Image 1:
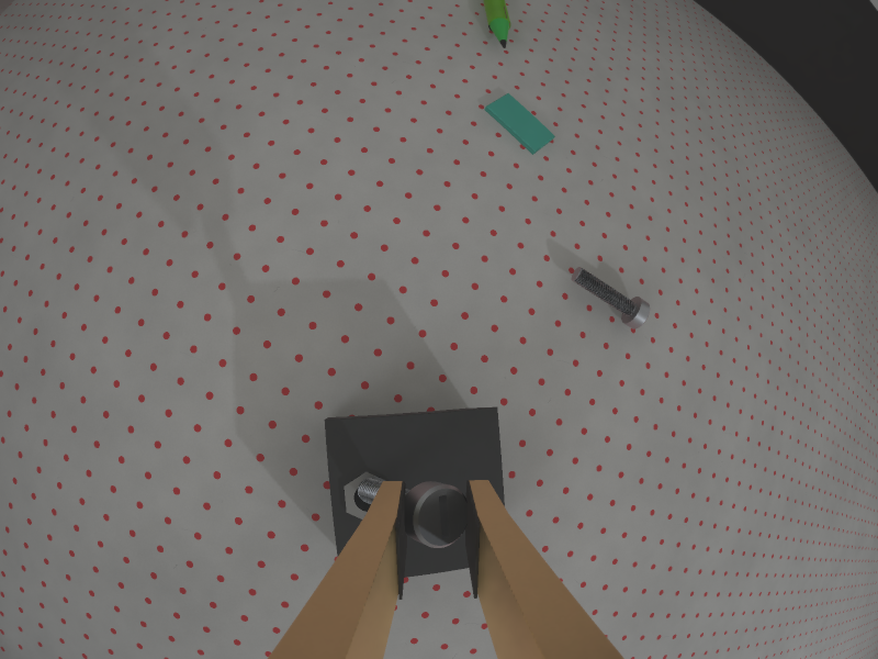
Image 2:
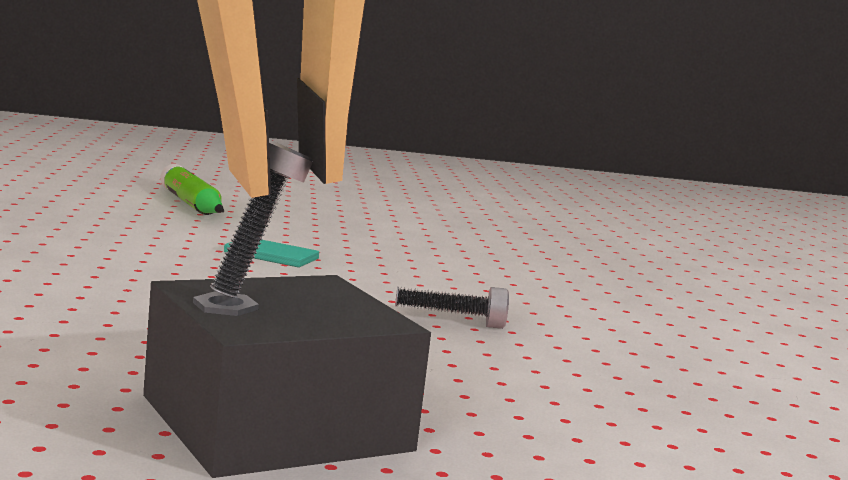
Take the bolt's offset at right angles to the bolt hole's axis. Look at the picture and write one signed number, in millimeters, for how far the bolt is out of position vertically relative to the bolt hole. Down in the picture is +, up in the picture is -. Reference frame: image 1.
-4 mm

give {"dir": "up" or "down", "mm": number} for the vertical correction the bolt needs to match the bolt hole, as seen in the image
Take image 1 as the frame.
{"dir": "down", "mm": 4}

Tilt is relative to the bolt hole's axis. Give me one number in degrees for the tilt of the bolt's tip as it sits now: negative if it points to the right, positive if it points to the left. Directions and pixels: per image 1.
+20°

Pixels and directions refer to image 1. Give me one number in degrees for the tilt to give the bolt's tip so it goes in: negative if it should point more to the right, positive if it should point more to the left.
-20°
